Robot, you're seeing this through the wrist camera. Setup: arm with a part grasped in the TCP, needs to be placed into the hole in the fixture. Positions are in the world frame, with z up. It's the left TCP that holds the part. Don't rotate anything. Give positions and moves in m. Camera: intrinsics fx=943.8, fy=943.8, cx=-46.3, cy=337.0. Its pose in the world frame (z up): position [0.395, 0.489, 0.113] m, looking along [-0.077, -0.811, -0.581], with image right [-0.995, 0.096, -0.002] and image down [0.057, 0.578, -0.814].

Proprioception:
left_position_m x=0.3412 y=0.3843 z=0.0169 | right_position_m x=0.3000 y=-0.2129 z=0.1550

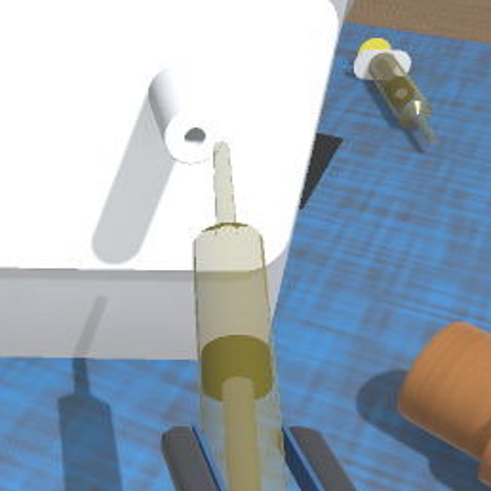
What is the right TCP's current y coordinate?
-0.2129

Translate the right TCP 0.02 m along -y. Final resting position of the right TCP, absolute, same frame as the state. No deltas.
x=0.3000 y=-0.2329 z=0.1550
